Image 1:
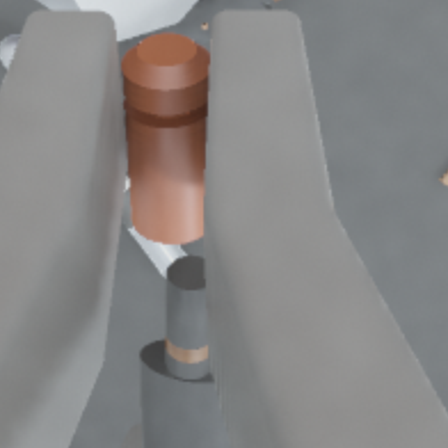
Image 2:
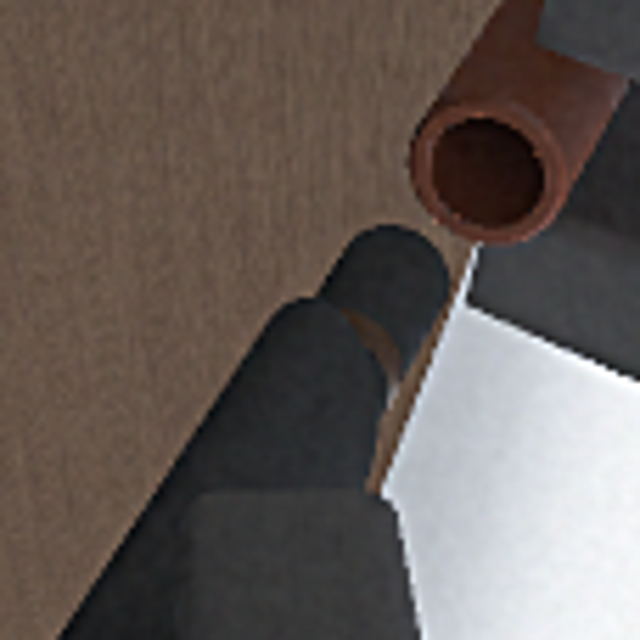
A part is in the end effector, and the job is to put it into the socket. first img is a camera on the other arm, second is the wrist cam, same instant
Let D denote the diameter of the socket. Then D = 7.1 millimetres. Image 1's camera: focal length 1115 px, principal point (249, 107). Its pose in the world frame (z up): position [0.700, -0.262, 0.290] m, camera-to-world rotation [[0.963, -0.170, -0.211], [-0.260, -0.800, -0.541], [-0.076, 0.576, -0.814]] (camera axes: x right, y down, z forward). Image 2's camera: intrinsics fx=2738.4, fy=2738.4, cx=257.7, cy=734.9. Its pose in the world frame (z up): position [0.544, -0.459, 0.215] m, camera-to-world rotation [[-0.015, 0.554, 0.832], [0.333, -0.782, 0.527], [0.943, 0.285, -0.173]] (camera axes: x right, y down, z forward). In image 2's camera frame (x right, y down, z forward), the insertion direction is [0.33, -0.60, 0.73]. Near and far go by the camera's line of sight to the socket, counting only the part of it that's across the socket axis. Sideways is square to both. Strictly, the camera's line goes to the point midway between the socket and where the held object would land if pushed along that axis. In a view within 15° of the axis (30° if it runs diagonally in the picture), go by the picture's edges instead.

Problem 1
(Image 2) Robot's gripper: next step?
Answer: Shift the part 1.3 mm right and 2.2 mm toward the camera. Then push it straight in.
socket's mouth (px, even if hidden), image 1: (173, 218)
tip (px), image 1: (191, 272)
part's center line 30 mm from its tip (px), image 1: (189, 426)
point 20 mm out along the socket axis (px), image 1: (178, 333)
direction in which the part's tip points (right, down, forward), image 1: [0.04, -0.81, -0.58]
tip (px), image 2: (396, 274)
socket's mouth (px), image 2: (484, 173)
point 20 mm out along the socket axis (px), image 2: (384, 338)
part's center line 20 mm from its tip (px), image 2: (290, 449)
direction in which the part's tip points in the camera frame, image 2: [0.31, -0.58, 0.75]
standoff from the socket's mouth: 10.7 mm
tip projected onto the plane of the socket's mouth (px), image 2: (449, 190)
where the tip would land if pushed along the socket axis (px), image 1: (189, 208)
